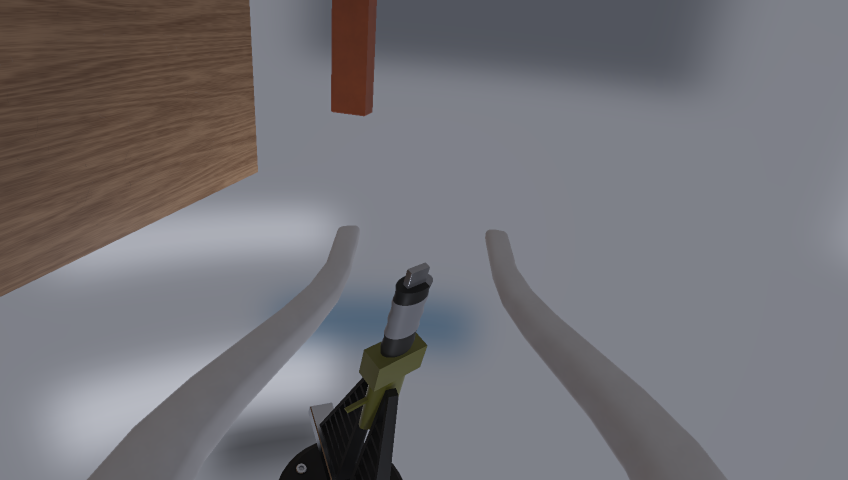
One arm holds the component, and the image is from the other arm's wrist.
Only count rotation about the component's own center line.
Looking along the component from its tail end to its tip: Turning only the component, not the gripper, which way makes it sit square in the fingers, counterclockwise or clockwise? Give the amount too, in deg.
counterclockwise, 16°
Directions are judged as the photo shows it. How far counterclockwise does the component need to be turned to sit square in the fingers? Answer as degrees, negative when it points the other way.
-16
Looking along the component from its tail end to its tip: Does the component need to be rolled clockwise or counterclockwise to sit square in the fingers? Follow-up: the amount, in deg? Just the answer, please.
counterclockwise, 16°
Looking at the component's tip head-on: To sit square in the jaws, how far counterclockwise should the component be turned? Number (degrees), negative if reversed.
-16
